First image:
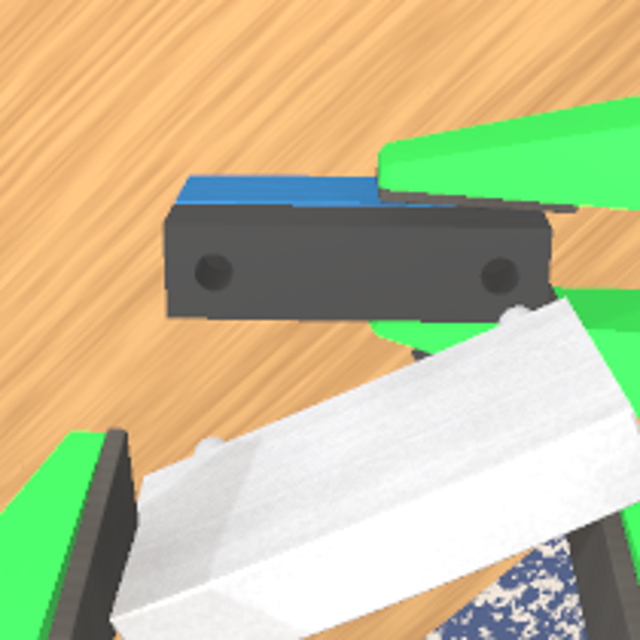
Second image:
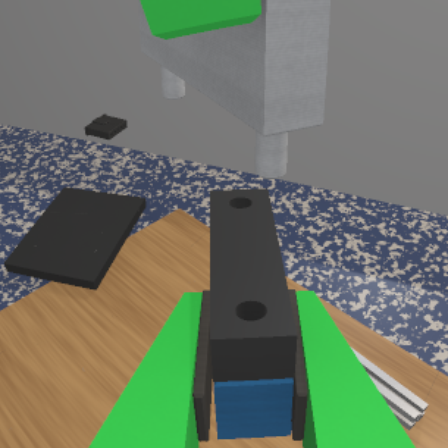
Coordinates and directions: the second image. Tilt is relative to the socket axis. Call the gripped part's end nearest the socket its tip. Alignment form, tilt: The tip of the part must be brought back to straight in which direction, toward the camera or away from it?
The tip must be brought back 2.5° toward the camera.

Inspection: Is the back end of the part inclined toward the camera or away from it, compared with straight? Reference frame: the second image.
The back end is inclined 2.5° toward the camera.

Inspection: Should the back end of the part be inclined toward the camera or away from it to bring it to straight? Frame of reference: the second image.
The back end should be inclined 2.5° away from the camera.

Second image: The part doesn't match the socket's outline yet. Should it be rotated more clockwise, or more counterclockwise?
It should be rotated more clockwise.

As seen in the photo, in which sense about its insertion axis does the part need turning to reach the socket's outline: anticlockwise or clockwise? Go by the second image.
clockwise

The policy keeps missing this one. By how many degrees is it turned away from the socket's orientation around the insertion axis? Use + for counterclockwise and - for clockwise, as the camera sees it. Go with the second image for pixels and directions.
24.9°

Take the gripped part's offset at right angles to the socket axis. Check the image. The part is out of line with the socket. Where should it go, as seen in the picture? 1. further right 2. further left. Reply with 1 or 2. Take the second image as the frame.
1

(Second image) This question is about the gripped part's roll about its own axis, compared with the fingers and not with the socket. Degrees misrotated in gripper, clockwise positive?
-24.9°

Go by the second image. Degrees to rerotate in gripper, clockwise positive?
+24.9°

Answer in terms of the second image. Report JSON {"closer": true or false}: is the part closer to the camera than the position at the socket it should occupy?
{"closer": true}

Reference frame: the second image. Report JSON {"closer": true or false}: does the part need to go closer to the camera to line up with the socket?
{"closer": false}
